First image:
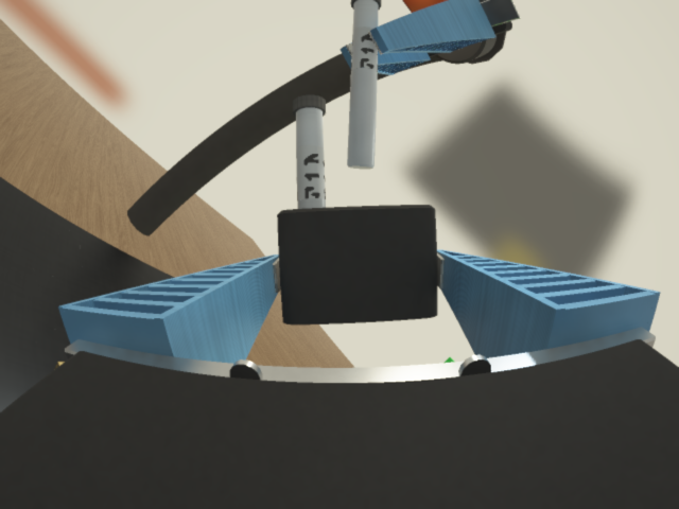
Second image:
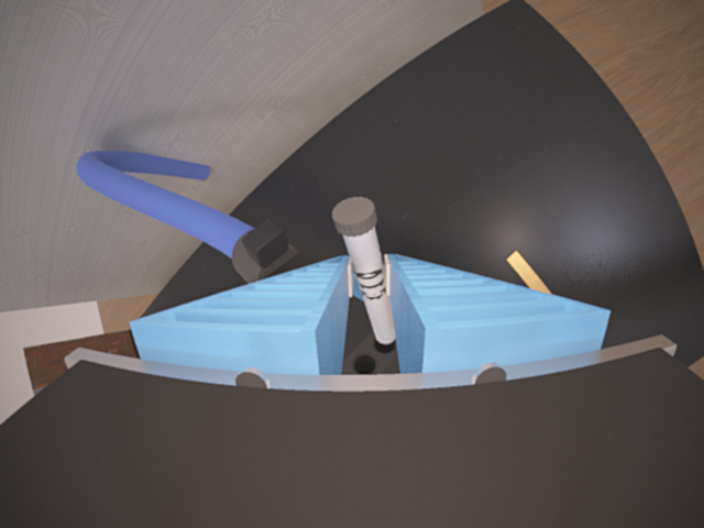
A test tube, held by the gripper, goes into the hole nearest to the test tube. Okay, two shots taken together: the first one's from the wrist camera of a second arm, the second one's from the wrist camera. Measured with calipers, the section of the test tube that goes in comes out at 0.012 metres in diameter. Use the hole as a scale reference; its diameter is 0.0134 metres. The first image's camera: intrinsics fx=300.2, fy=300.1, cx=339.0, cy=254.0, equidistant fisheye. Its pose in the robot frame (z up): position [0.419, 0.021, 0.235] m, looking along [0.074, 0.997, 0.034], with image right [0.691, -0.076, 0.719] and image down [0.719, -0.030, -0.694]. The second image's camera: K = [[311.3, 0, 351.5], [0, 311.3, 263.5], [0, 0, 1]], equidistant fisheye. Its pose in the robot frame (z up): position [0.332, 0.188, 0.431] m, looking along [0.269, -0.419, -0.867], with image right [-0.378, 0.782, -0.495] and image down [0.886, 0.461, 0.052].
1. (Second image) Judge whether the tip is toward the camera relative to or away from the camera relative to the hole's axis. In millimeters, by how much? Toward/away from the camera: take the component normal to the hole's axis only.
3.6 mm toward

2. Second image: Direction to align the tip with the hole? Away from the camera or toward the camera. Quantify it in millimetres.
3.6 mm away

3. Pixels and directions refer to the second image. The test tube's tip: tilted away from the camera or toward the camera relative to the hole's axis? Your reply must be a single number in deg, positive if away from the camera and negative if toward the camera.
-1

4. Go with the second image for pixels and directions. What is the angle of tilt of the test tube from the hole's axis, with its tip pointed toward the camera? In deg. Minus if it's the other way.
1

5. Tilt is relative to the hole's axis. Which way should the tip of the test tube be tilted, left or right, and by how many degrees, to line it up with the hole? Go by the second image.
Left, 10 degrees

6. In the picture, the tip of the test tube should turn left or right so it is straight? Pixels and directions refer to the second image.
left
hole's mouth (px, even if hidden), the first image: (356, 209)
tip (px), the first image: (360, 167)
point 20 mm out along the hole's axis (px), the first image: (354, 163)
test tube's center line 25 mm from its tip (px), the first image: (362, 113)
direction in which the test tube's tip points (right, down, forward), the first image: [-0.04, 0.98, 0.18]
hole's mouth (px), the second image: (384, 342)
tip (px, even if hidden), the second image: (386, 335)
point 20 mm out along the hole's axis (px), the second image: (386, 328)
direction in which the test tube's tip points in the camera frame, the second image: [0.21, 0.64, 0.74]
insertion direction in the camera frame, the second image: [0.04, 0.63, 0.78]
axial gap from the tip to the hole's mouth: 18.8 mm
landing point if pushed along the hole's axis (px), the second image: (384, 348)
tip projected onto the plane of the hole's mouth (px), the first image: (362, 209)
